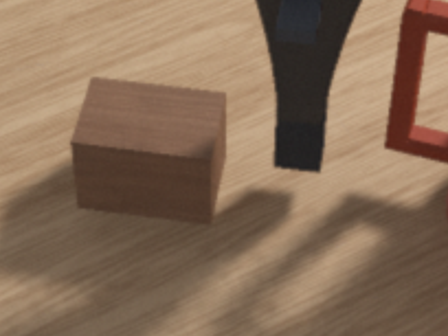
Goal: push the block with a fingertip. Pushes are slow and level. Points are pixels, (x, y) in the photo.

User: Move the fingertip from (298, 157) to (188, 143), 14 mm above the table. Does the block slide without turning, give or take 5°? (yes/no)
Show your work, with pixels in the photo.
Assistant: In the photo, it goes mostly left.
The center of mass is at (151, 150). Projected to the push's height, it's at (151, 159).
The push's line passes above the center of mass.
Pushing left, above the center of mass, turns it counterclockwise.
Answer: no
